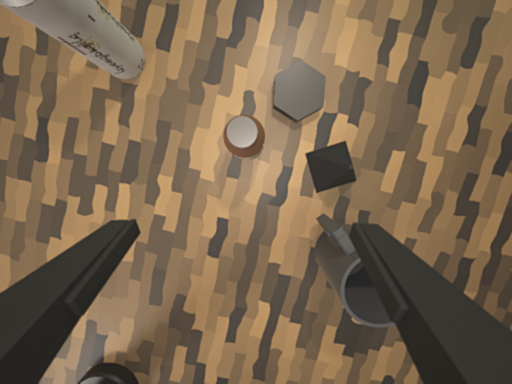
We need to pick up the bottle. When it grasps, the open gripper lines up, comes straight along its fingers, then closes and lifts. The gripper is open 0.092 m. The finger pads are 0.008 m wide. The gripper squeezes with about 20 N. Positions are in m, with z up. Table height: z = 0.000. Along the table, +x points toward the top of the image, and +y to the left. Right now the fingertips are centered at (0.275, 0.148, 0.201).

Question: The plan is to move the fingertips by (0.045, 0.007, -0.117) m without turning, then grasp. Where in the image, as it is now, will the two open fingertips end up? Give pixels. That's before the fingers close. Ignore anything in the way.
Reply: (196, 147) and (293, 148)

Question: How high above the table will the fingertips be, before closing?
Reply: 0.084 m

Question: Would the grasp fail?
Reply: Yes.

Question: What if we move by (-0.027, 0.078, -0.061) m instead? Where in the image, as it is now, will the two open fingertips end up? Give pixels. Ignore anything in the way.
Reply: (81, 239) and (205, 241)

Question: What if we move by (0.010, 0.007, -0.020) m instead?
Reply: (145, 196) and (321, 199)
